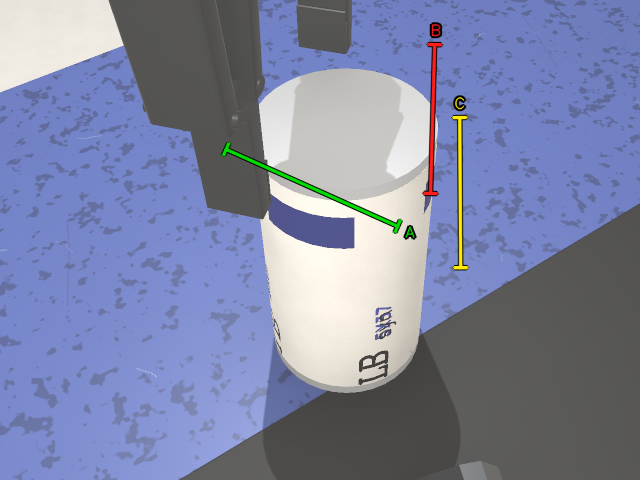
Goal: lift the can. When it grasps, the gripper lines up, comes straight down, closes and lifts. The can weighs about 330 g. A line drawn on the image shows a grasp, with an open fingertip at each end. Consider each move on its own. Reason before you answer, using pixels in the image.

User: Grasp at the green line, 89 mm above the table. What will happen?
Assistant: Open fingertips: [226, 149] and [397, 226]
Way in: a finger hits the can at [415, 144].
Answer: A finger hits the can on the way in.

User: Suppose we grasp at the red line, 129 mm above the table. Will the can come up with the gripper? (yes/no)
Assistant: Open fingertips: [430, 193] and [434, 44]
Way in: clear.
Between the pads: nothing. They close 7 mm short of it.
Answer: no
